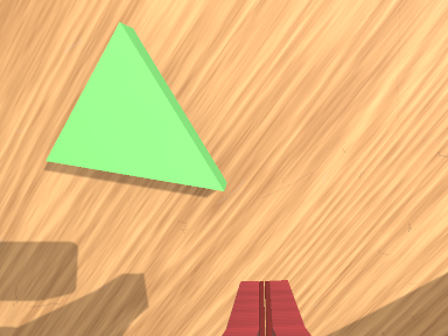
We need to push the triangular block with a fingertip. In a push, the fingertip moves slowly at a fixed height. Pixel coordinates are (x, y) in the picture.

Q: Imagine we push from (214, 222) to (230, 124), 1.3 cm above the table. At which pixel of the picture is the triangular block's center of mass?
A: (137, 127)

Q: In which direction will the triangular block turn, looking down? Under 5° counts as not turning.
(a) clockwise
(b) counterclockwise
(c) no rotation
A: b
